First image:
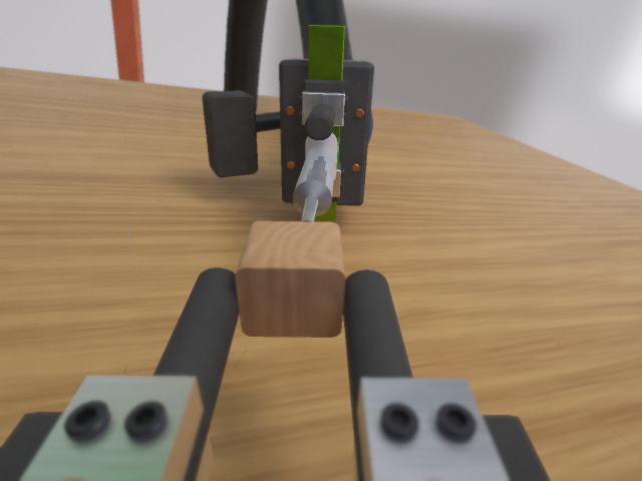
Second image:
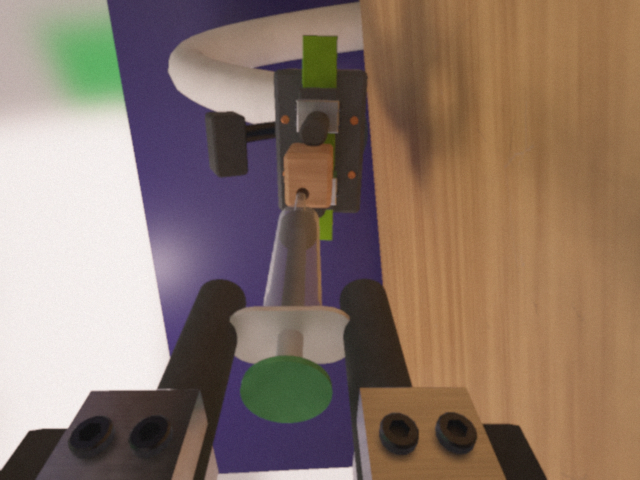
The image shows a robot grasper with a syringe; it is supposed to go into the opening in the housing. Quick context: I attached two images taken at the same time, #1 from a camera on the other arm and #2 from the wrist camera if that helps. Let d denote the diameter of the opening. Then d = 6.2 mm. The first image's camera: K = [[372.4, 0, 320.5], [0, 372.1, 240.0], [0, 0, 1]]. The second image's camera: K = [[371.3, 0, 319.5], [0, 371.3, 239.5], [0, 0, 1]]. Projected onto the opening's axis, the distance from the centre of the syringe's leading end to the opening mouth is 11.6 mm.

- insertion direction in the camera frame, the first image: [0.01, 0.52, -0.86]
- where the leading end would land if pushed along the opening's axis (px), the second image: [303, 188]
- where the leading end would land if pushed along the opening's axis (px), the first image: [305, 244]
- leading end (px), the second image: [300, 196]
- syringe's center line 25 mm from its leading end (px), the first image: [312, 198]
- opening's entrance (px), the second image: [302, 194]
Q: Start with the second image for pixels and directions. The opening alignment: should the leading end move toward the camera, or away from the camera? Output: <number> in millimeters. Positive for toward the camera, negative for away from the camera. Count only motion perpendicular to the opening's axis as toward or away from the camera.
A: -2.7
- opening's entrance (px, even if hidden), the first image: [314, 243]
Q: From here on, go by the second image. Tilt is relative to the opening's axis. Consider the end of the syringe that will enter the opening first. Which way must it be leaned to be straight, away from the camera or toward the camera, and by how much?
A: Away from the camera, 3°
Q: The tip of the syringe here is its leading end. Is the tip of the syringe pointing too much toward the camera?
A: Yes
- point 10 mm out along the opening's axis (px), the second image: [300, 201]
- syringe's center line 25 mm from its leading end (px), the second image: [298, 223]
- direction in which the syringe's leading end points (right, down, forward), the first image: [-0.06, 0.45, -0.89]
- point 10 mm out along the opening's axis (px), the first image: [315, 227]
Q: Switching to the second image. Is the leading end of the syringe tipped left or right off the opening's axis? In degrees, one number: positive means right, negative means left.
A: -5
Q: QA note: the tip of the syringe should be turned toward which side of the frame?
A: Right
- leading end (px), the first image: [306, 225]
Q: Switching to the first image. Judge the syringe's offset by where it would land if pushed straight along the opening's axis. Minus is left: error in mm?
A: -2.8 mm
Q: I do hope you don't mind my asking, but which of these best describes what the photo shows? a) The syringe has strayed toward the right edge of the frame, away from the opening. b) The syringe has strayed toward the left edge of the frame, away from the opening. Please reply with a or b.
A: b
